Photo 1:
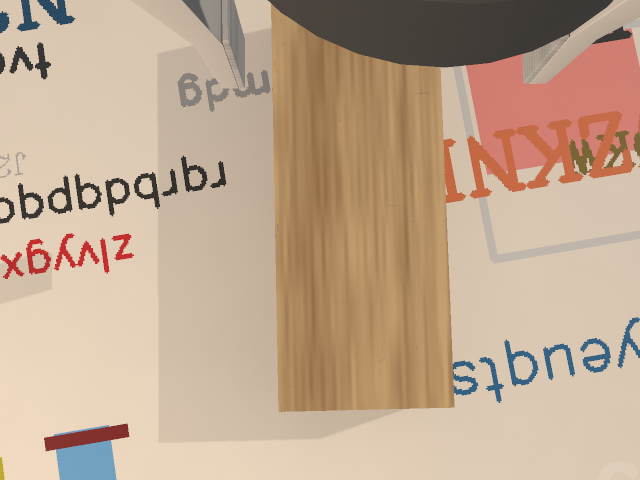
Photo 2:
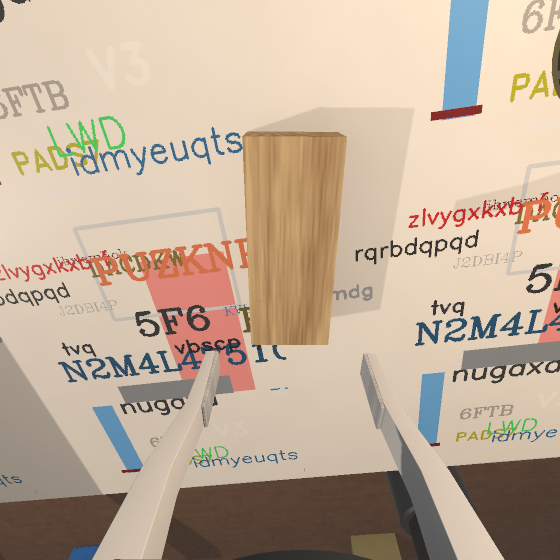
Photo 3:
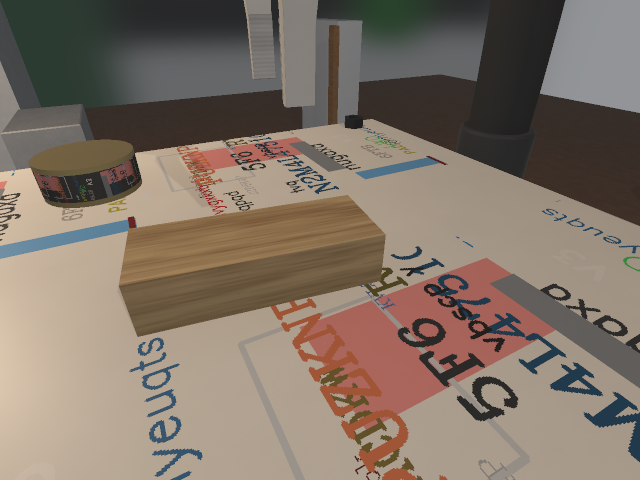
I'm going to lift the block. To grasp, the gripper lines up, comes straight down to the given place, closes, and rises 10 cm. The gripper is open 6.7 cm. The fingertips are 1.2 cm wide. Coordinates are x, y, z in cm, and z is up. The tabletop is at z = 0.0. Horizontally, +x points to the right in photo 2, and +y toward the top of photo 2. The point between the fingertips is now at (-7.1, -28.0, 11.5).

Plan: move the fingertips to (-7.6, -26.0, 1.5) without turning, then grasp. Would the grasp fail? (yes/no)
yes
